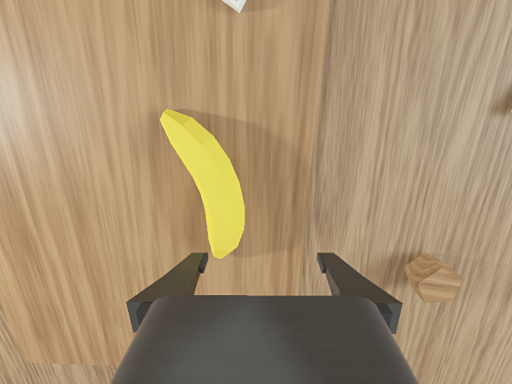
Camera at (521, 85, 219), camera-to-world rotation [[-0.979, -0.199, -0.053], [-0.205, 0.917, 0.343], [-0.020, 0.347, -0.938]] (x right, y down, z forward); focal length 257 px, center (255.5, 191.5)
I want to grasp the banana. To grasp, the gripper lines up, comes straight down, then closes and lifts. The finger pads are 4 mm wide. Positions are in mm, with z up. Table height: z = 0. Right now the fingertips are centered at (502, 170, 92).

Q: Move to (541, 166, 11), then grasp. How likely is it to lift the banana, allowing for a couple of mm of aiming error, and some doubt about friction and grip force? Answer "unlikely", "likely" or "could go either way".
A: likely
